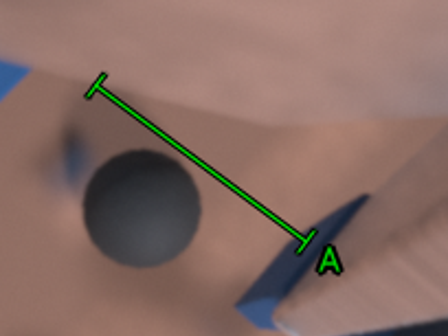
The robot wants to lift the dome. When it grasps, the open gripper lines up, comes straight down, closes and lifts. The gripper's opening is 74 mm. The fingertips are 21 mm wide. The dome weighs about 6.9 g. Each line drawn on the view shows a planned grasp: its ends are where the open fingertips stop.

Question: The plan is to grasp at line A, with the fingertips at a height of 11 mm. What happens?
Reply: It slips out as the fingers close.
